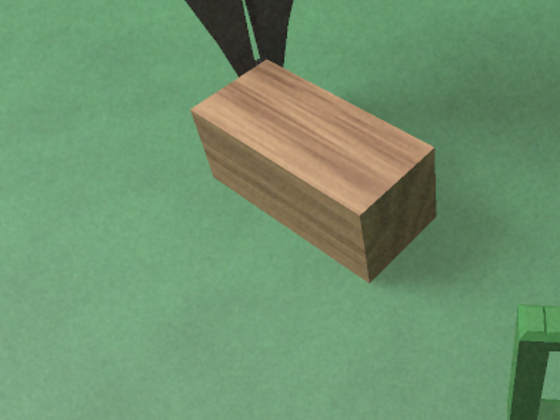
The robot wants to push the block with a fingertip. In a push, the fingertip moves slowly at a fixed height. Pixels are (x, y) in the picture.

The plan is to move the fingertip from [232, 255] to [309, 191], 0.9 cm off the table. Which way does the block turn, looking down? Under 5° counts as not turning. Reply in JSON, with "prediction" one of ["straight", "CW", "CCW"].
{"prediction": "straight"}
